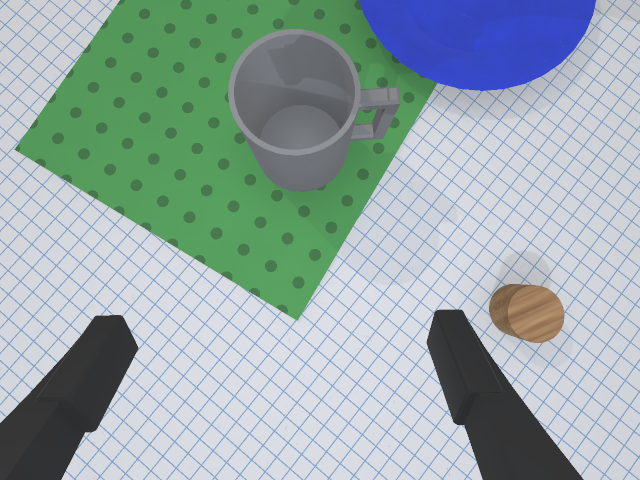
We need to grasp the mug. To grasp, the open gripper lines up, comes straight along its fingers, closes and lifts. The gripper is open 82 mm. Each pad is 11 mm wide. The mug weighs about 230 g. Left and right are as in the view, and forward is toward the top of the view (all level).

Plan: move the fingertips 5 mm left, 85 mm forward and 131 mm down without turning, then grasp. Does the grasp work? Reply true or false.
false
